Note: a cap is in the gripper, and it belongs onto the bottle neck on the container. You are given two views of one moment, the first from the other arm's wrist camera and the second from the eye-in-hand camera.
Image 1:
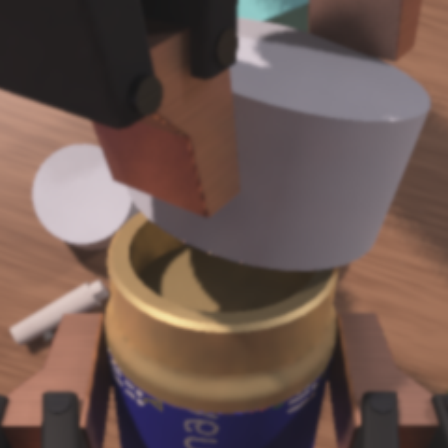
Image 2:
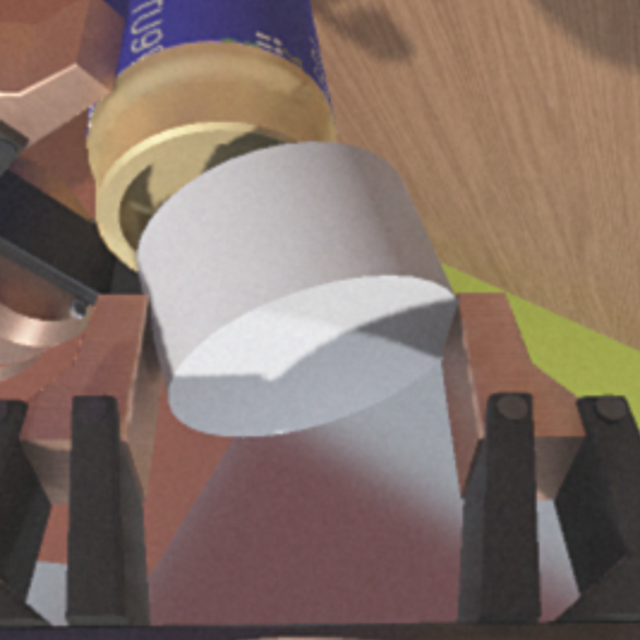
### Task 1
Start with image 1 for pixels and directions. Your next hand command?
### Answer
Tilt the cap's rear end 10.0° left and 5.2° towards the camera, pivoting on its leading end. Shift the cap 6 mm left and 9 mm towards the camera. Then slide it straight on.
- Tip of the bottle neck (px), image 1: (223, 249)
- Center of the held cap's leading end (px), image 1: (253, 198)
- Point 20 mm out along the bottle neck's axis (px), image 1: (226, 163)
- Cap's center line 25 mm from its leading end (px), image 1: (283, 81)
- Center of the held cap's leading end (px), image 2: (276, 239)
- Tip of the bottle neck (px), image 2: (220, 218)
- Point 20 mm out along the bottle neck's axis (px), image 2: (225, 298)
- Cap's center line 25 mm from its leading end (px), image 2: (312, 347)
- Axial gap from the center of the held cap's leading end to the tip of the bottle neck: 7 mm
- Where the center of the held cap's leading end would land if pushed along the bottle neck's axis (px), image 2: (272, 212)
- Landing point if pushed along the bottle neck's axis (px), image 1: (251, 226)
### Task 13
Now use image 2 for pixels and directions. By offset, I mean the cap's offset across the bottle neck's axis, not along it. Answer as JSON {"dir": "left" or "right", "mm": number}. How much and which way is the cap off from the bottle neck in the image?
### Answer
{"dir": "right", "mm": 11}
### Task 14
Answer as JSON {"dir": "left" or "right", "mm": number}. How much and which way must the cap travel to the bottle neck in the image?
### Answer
{"dir": "left", "mm": 11}
